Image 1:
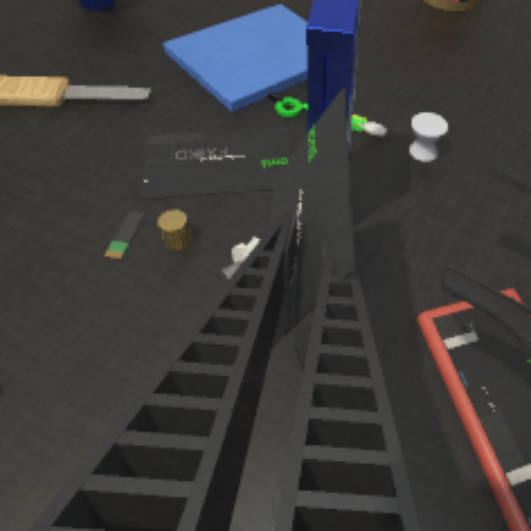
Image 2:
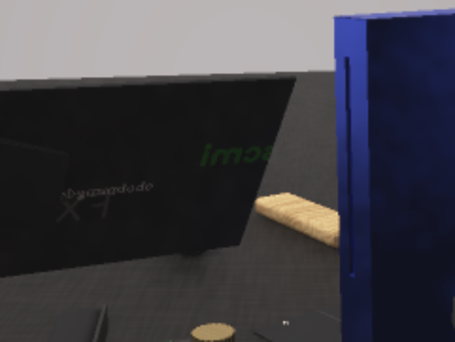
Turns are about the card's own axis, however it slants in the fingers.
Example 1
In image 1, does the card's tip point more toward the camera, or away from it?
Away
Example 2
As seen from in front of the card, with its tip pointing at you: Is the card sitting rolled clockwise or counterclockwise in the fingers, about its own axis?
Counterclockwise
